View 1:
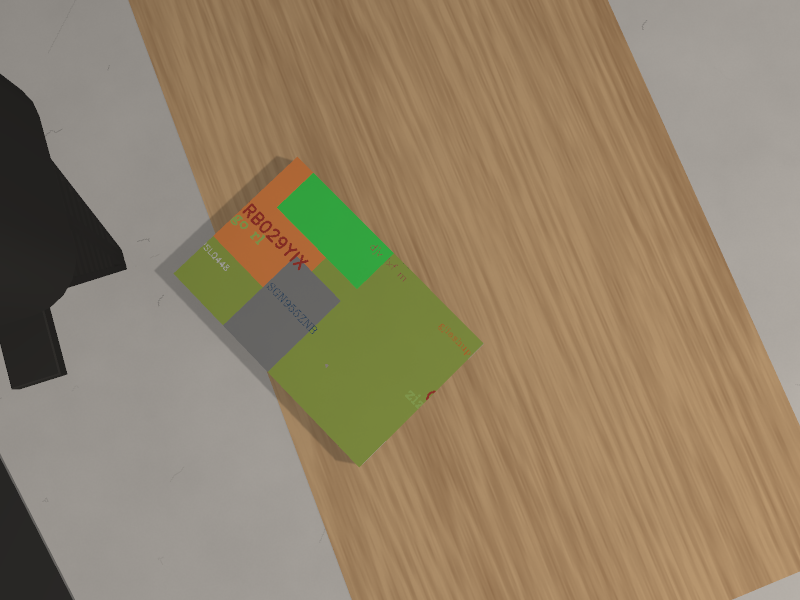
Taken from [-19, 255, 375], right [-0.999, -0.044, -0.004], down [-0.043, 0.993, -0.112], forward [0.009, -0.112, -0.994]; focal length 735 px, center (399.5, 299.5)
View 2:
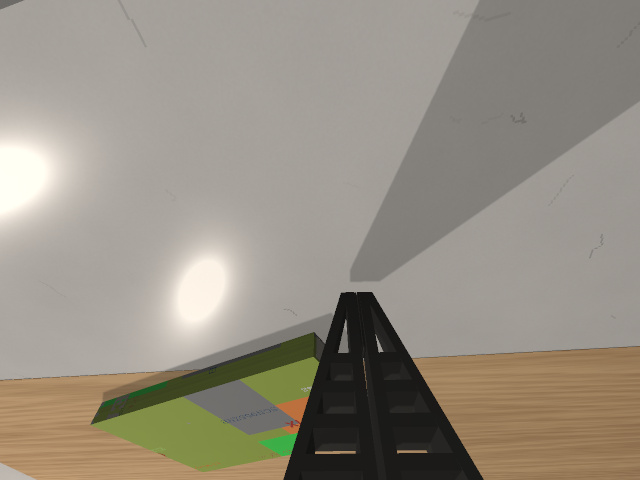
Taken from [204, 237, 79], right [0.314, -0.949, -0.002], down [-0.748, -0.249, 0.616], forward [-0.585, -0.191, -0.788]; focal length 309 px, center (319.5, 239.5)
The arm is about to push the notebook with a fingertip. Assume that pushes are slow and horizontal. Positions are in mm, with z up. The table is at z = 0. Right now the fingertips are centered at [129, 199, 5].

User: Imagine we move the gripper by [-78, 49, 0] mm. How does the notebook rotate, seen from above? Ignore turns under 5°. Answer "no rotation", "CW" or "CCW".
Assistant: no rotation
